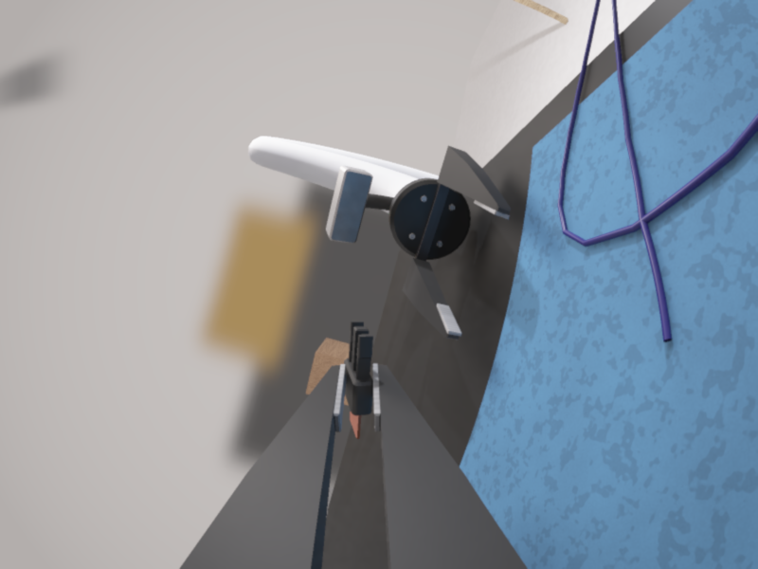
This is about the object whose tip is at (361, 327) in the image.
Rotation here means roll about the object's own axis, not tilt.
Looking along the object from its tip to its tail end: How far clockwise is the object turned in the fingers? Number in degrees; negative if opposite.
-14
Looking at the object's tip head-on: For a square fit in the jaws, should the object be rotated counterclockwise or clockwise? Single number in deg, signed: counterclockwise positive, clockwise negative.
-14
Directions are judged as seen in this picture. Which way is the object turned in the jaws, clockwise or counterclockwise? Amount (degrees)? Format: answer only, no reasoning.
counterclockwise, 14 degrees
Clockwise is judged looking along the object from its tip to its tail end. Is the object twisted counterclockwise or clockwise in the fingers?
counterclockwise
